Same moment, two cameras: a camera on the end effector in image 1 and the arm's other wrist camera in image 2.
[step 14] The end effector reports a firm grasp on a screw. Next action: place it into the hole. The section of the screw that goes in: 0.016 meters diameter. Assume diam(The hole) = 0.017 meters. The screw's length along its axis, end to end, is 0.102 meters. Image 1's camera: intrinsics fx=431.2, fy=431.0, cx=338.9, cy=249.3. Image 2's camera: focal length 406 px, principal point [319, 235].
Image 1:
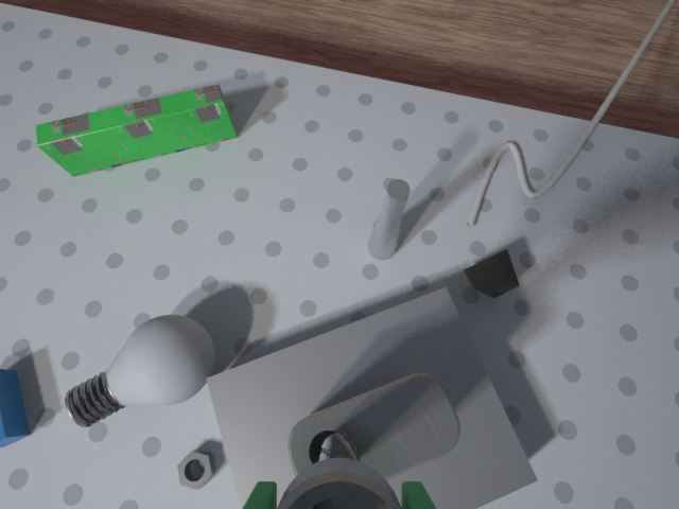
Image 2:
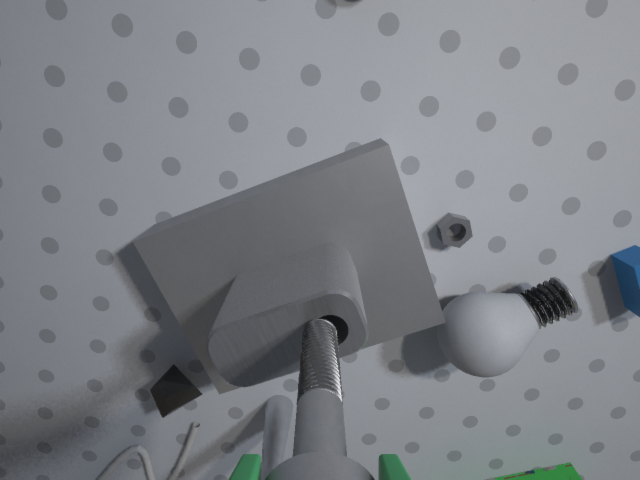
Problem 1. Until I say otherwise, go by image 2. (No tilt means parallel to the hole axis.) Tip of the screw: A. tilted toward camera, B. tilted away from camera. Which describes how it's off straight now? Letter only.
B

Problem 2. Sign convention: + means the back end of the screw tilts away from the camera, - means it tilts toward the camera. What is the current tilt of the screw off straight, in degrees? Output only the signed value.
-5.0

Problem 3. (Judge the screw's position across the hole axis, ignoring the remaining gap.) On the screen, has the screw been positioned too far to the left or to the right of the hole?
It has been positioned too far to the left.
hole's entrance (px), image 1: [328, 451]
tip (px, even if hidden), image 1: [339, 451]
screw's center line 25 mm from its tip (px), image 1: [339, 465]
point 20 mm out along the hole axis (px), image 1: [327, 456]
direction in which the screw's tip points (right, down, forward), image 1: [0.00, 0.25, 0.97]
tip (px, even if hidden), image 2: [319, 333]
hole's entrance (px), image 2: [330, 331]
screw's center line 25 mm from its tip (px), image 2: [319, 364]
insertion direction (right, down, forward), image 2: [0.00, -0.33, 0.94]
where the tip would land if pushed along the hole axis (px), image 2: [319, 331]
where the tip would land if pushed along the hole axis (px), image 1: [339, 451]

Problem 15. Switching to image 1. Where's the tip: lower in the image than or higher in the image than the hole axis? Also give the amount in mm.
0.1 mm higher
